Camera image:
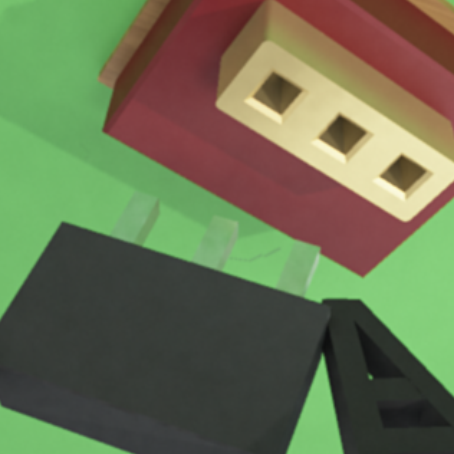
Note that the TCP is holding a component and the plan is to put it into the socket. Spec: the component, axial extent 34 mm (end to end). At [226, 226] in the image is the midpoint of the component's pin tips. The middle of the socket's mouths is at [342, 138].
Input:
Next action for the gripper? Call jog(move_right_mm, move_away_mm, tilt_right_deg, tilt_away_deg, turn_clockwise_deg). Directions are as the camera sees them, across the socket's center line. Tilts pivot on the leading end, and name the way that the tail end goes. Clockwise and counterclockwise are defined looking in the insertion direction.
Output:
jog(16.7, -5.1, 19, -10, 31)
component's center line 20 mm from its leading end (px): [169, 341]
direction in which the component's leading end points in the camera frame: [0.34, -0.77, 0.53]
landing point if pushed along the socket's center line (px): [231, 166]
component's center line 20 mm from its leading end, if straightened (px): [217, 331]
